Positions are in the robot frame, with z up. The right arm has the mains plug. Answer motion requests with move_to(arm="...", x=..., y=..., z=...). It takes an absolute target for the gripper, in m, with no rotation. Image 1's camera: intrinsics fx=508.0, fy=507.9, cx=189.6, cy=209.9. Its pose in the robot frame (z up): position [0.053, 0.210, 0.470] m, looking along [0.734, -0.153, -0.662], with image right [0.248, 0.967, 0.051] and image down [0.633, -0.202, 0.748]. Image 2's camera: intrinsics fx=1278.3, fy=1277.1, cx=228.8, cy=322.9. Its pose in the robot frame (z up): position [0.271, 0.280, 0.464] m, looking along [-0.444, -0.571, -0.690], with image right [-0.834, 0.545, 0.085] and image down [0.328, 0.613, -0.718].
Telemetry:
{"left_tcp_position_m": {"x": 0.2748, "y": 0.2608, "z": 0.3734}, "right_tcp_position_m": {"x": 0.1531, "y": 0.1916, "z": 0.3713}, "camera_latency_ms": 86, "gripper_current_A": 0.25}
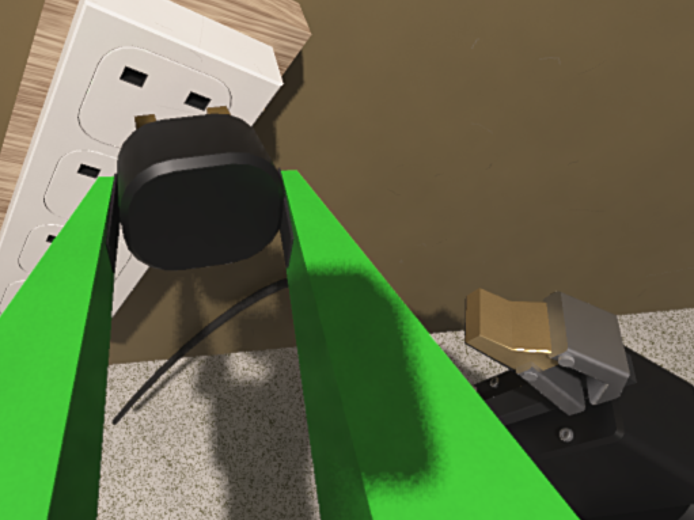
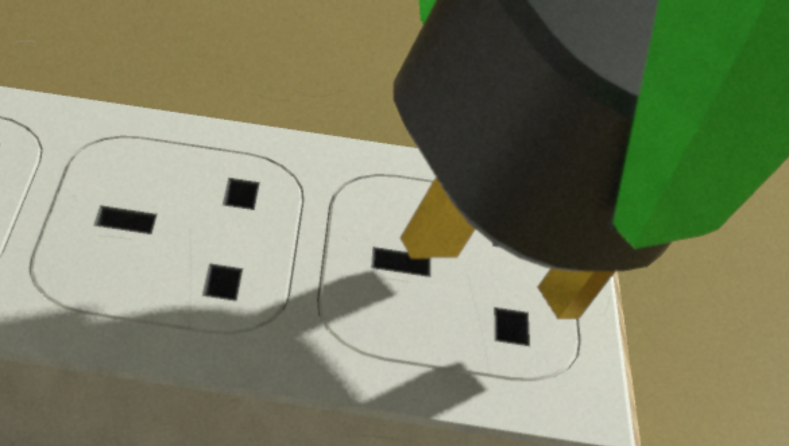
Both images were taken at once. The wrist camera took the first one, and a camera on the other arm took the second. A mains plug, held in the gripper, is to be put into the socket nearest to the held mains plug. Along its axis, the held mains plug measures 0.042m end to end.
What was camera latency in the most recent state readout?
86 ms
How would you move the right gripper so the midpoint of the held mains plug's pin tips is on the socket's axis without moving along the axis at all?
move_to(arm="right", x=0.1473, y=0.1841, z=0.3713)
